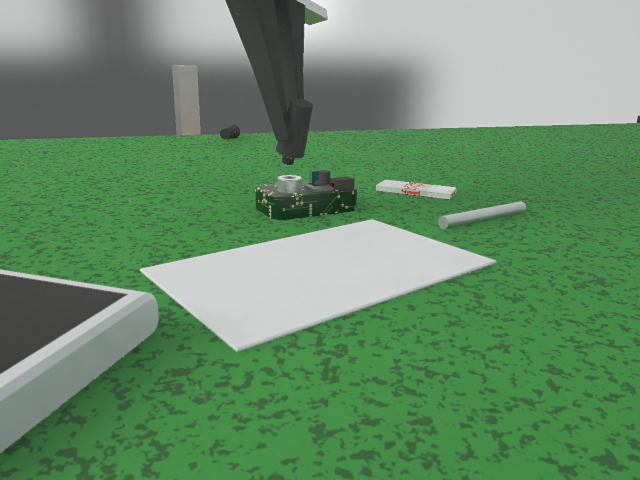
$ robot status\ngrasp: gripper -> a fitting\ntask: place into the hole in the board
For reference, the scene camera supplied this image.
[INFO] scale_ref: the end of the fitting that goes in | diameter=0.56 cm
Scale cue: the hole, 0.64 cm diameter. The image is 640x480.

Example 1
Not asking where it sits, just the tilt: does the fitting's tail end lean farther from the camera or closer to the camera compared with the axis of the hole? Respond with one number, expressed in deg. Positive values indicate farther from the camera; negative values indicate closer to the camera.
-15

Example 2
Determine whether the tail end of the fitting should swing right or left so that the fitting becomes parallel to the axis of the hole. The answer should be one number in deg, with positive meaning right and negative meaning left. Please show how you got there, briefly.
Leading end at [287, 162]
20 mm back along its center line: [297, 121]
If it were straight, that would be at [287, 117]
The difference has a component of 9.9 px right
At about 2.26 px/mm, that's 9.9 / 2.26 = 4.4 mm
Its tail end leans asin(4.4 / 20) = 13° that way, so its leading end points left
Answer: -13

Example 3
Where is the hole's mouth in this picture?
[289, 177]

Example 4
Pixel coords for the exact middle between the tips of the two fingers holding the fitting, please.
[291, 140]

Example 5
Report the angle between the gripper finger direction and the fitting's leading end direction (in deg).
35

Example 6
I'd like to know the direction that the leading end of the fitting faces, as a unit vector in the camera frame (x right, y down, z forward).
[-0.25, 0.82, 0.52]

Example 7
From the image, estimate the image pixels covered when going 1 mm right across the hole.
2.1

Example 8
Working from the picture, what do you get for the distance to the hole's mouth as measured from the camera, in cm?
25.6 cm

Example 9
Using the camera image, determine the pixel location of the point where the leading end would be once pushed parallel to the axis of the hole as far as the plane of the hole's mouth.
[287, 180]

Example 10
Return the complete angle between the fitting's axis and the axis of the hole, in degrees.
19
